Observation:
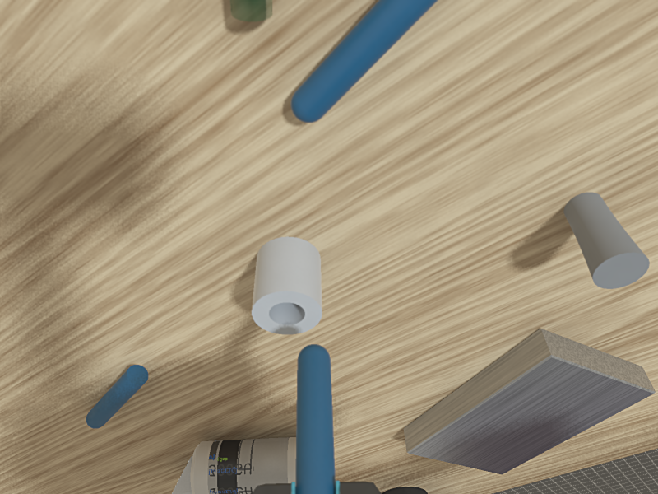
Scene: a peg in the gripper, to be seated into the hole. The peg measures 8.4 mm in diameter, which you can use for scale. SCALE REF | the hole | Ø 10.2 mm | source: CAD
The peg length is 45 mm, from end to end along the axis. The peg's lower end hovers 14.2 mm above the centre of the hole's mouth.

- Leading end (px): (313,347)
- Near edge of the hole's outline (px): (286,302)
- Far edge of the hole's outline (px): (287,325)
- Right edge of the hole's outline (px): (305,314)
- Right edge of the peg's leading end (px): (321,347)
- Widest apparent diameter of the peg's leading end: 15 px
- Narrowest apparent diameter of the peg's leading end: 9 px
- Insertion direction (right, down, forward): [-0.03, -0.70, 0.71]
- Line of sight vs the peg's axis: 56 deg
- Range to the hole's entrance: 14.8 cm
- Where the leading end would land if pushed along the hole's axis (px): (313,303)
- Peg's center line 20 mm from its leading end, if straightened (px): (314,420)
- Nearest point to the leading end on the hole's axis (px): (285,357)
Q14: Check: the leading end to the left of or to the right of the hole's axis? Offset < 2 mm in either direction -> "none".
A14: Right
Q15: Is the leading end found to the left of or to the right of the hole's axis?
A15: Right
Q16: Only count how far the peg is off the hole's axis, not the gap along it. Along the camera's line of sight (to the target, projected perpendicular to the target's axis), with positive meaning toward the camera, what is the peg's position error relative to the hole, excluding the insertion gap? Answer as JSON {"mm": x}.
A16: {"mm": 4.6}
